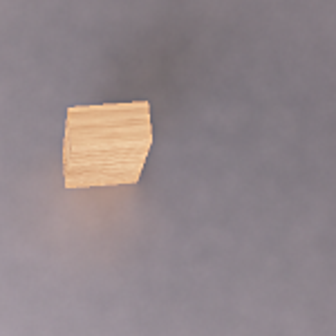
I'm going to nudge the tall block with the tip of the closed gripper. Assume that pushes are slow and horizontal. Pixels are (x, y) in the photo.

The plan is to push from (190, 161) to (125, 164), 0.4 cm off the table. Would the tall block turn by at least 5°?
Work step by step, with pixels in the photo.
In the photo, it goes mostly left.
The center of mass is at (104, 147). Projected to the push's height, it's at (100, 165).
The push's line passes through the center of mass.
Pushing left, through the center of mass, slides it with almost no turn.
Answer: No.
